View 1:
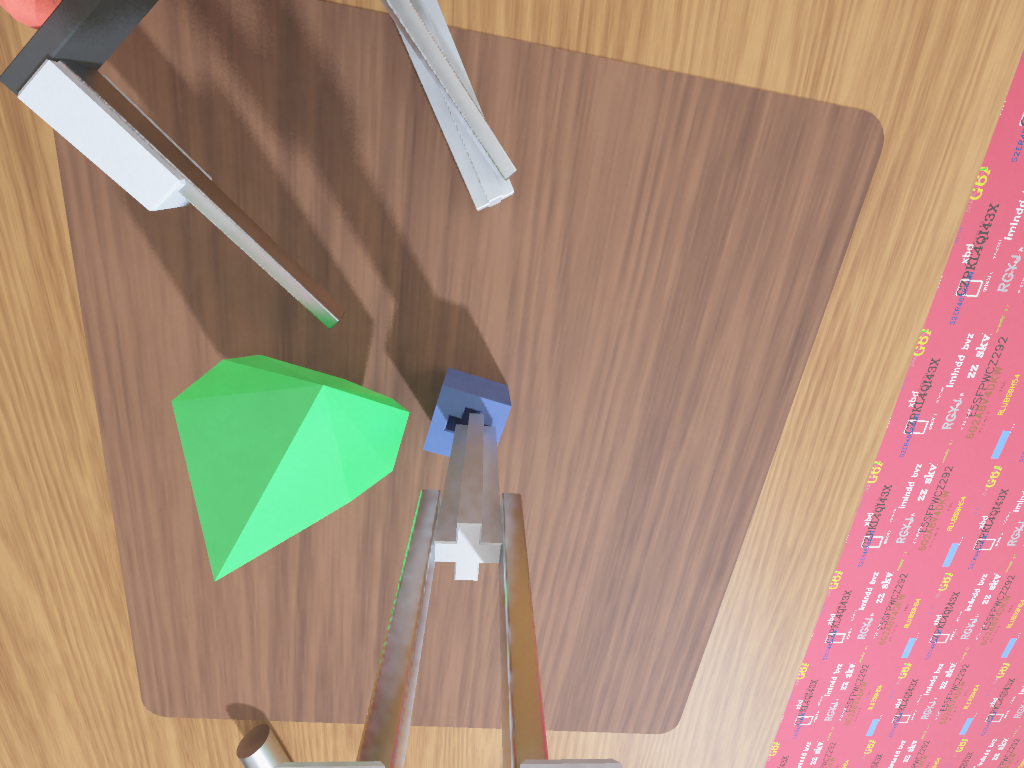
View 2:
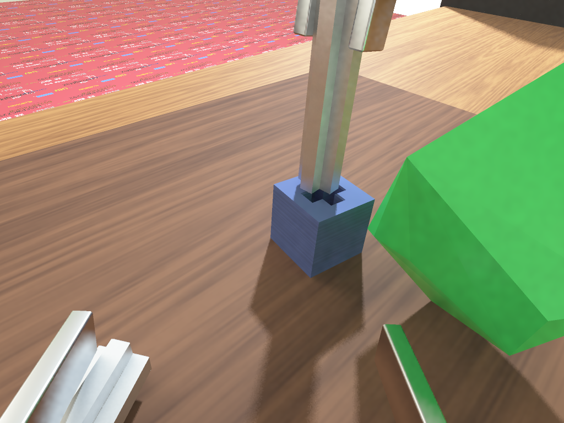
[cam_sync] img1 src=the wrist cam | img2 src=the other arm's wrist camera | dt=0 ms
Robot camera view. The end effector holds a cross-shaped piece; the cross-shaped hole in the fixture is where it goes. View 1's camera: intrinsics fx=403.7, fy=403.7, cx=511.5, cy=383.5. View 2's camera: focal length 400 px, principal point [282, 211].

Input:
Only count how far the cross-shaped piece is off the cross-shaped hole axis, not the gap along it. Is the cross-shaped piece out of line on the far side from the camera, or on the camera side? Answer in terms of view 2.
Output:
On the far side from the camera, 3.0 mm.

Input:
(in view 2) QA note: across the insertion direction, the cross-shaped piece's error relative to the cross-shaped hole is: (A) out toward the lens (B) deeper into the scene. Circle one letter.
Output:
B

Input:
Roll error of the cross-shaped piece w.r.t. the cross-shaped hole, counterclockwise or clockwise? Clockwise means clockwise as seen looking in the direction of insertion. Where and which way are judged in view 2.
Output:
counterclockwise

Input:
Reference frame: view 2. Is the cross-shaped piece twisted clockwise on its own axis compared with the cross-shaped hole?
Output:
no

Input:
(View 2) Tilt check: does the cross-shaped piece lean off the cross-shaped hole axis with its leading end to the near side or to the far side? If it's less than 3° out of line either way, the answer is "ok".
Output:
ok
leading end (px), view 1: [475, 431]
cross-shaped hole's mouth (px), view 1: [466, 428]
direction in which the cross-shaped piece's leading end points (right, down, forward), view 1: [-0.06, -0.29, 0.96]
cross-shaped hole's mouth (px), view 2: [323, 191]
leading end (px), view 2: [317, 184]
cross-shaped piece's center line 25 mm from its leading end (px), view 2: [324, 137]
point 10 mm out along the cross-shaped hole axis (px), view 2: [326, 173]
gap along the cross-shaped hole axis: 1.9 mm
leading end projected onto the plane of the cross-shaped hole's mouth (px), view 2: [317, 187]
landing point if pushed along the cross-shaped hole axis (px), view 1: [475, 430]

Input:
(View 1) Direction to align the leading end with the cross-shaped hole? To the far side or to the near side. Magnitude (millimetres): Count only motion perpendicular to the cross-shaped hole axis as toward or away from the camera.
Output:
0.7 mm to the near side
